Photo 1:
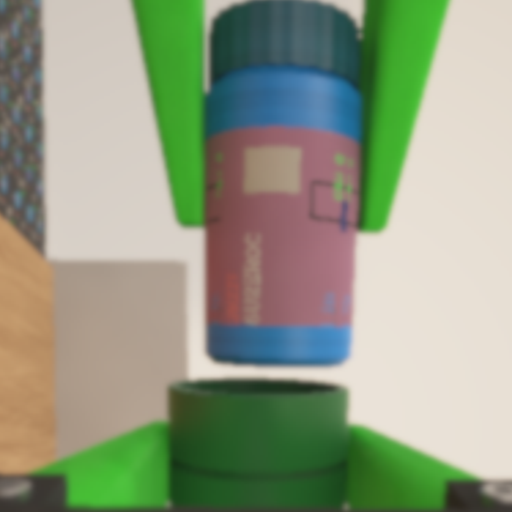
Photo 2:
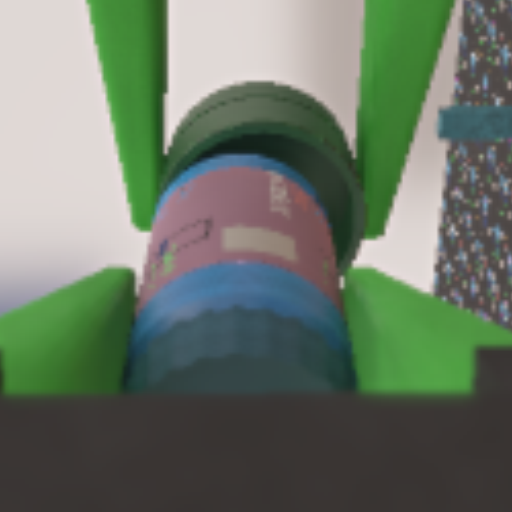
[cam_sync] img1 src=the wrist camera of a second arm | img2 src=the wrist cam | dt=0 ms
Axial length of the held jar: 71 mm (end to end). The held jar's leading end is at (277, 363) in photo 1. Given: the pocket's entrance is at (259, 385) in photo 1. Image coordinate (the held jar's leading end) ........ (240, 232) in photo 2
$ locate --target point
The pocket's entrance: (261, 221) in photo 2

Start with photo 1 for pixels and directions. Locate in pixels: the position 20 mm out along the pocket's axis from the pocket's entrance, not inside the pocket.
(260, 297)

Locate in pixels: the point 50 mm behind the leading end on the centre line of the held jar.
(282, 136)

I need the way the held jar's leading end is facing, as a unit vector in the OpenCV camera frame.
[-0.02, 0.99, 0.16]

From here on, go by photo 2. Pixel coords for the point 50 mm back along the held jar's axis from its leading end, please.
(240, 370)

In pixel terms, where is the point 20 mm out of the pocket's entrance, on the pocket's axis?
(263, 265)

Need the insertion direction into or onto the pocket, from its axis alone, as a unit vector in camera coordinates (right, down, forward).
[-0.04, -0.44, 0.90]

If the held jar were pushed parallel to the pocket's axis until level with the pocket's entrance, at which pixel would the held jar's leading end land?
(240, 222)

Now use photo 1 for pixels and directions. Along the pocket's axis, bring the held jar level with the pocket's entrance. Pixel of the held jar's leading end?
(277, 385)

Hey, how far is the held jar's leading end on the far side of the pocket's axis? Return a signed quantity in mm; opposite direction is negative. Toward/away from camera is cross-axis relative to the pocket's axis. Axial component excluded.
0

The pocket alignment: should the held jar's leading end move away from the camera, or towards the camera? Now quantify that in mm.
0 mm

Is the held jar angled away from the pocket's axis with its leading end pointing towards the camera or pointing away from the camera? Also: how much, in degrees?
Towards, 0.5°

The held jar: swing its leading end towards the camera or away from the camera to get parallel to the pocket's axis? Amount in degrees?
Away, 0.5°

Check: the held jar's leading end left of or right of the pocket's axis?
Right

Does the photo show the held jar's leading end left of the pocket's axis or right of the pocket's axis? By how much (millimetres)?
Right, 4 mm

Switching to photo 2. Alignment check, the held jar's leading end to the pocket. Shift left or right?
Right

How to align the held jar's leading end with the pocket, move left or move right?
Right
